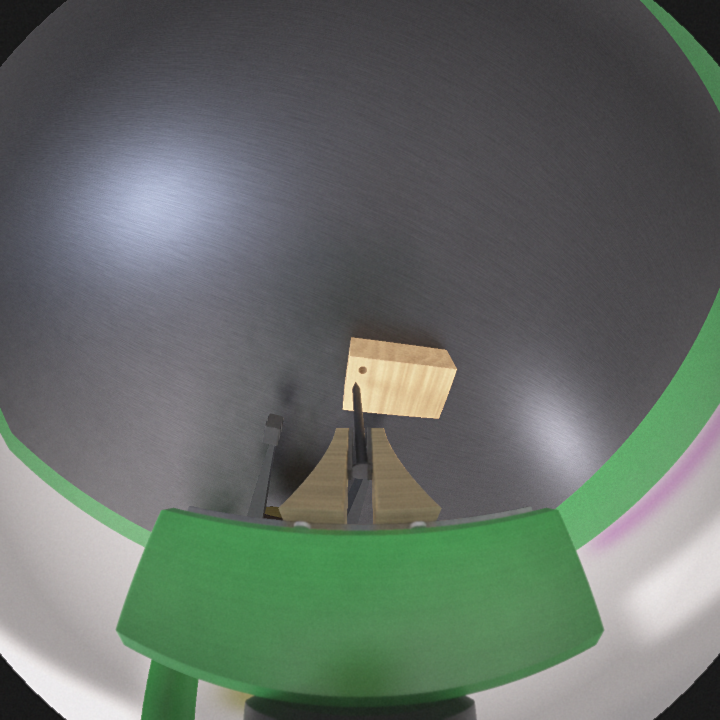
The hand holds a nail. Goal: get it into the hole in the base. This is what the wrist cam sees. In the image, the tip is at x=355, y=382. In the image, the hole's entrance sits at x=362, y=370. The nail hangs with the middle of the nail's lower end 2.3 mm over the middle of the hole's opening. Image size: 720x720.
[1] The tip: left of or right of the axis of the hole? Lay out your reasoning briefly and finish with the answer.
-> Tip at x=355, y=382, hole at x=362, y=370
Gap along the axis ≈ 2.3 mm
Pushed straight in, it lands at x=355, y=379
Its miss has a component of 7.0 px left
Scale that way ≈ 1.79 px/mm
Offset = 7.0 / 1.79 = 3.9 mm
So: Left

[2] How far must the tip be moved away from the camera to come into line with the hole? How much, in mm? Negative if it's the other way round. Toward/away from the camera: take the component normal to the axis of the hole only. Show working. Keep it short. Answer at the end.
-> Tip at x=355, y=382, hole at x=362, y=370
Gap along the axis ≈ 2.3 mm
Pushed straight in, it lands at x=355, y=379
Its miss has a component of 9.8 px farther from the camera
Scale that way ≈ 1.51 px/mm
Offset = 9.8 / 1.51 = 6.5 mm
So: -6.5

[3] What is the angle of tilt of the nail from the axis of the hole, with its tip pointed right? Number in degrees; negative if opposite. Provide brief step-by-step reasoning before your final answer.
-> Tip at x=355, y=382
50 mm back along its center line: x=360, y=448
If it were straight, that would be at x=354, y=448
The difference has a component of 6.7 px right
At about 2.38 px/mm, that's 6.7 / 2.38 = 2.8 mm
Its back end leans asin(2.8 / 50) = 3° that way, so its tip points left
So: -3
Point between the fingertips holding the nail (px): x=360, y=433
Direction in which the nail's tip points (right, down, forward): [-0.06, -0.49, 0.87]
